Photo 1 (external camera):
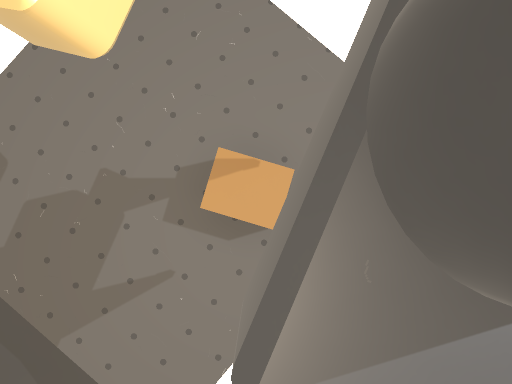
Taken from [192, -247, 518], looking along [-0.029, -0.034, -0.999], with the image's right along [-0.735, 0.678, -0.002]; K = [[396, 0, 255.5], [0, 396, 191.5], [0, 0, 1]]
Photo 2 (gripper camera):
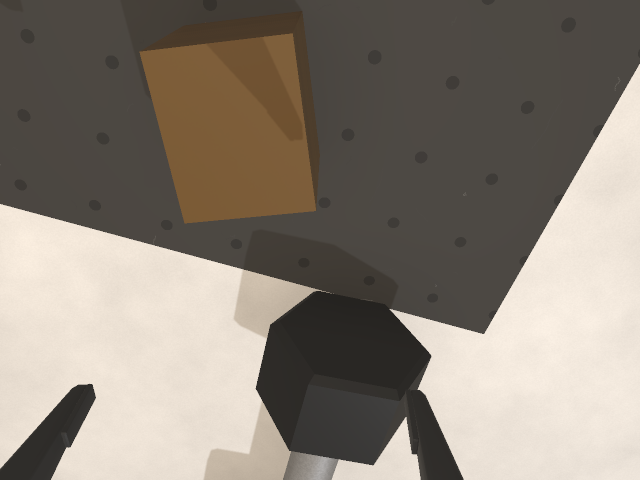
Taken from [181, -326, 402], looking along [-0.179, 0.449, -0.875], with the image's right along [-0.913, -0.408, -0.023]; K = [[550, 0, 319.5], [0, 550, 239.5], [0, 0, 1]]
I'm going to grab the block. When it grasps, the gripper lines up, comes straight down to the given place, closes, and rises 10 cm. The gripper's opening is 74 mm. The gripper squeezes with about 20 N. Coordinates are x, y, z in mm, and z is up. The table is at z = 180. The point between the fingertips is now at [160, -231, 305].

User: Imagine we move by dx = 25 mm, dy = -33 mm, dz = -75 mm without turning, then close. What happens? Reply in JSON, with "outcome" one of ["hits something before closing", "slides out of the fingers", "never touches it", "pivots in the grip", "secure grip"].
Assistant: {"outcome": "secure grip"}
